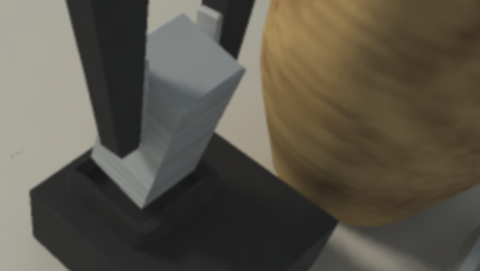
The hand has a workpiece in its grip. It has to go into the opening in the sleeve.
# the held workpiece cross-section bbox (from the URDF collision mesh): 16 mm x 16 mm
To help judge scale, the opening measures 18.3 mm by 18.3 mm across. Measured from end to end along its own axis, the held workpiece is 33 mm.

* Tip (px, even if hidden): (142, 164)
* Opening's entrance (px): (143, 171)
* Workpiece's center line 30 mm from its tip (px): (178, 70)
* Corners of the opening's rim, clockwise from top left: (85, 169), (143, 129), (202, 174), (144, 218)
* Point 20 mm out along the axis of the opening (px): (153, 104)
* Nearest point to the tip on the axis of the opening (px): (145, 162)
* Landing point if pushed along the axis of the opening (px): (141, 173)

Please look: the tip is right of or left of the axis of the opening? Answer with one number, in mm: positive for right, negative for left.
-0.5

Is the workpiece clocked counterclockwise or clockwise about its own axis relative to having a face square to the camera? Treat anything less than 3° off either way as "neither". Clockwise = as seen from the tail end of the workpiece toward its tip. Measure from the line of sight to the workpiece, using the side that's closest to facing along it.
Clockwise

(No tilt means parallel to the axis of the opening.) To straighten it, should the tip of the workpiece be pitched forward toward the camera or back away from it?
The tip should be pitched forward toward the camera.

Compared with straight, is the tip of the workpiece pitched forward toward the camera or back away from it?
The tip is pitched back away from the camera.

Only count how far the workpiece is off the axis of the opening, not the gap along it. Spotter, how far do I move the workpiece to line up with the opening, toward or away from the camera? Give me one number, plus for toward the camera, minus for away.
-0.7 mm

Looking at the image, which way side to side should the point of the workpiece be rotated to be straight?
Right

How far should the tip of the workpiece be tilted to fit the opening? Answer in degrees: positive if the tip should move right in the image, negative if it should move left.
+7°
